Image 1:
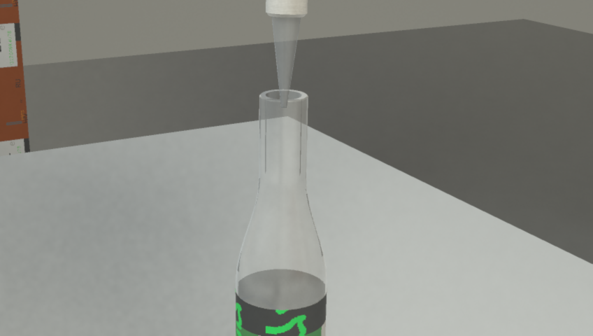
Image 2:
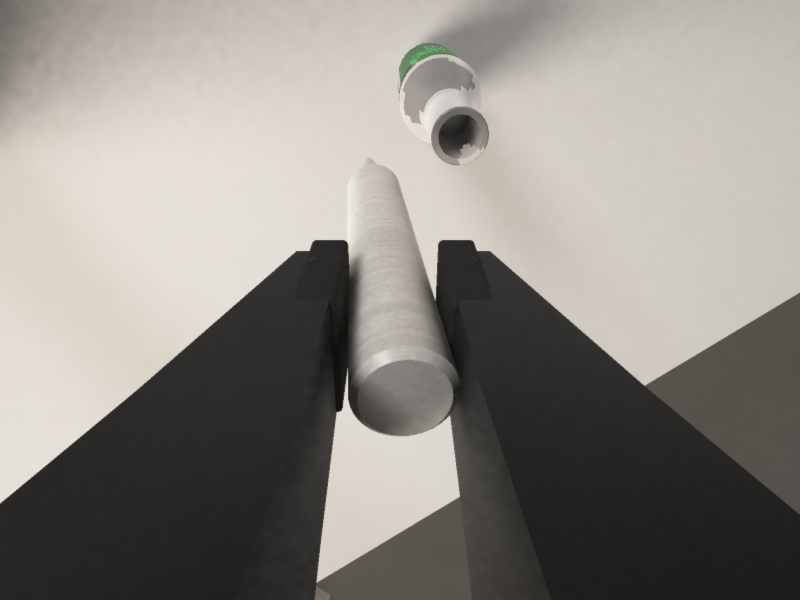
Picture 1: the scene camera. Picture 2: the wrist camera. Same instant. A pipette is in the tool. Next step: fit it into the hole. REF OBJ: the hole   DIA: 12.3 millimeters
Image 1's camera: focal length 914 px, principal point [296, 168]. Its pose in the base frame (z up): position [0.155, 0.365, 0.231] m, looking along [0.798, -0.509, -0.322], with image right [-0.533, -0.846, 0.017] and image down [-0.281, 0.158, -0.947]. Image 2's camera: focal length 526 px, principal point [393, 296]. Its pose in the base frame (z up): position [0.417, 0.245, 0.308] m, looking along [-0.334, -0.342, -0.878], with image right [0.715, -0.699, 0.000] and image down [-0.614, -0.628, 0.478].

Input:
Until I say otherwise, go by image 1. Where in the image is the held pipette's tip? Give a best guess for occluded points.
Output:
[283, 107]
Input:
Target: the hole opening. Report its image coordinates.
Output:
[283, 95]
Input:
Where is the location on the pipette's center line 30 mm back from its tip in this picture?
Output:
[286, 8]
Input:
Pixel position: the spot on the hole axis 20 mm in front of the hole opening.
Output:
[284, 35]
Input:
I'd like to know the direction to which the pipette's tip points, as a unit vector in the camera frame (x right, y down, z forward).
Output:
[-0.03, 0.97, 0.25]
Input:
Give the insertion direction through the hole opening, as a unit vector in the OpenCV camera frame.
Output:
[-0.02, 0.95, 0.32]
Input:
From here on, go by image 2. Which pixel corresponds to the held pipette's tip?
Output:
[369, 160]
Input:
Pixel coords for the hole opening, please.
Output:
[460, 137]
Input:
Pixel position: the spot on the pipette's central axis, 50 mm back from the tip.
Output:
[378, 222]
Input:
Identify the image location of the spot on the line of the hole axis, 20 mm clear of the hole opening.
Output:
[469, 154]
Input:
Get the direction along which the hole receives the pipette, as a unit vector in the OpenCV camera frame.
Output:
[0.00, -0.48, 0.88]
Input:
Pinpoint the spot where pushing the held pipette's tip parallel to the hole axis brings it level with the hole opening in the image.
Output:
[369, 157]
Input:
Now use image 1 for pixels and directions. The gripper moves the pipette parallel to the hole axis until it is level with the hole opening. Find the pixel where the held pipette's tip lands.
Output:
[283, 116]
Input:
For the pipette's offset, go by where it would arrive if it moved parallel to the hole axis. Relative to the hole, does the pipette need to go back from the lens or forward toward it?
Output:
Back from the lens, 26 mm.
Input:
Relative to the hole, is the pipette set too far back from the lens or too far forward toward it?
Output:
Too far forward toward the lens, 26 mm.
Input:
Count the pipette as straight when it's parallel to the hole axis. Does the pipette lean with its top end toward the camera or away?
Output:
away
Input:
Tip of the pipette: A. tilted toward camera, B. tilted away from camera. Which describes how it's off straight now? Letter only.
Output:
A
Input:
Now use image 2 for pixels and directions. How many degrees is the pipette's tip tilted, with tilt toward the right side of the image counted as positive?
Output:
-4°
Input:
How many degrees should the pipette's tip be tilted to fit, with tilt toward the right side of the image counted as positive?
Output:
4°
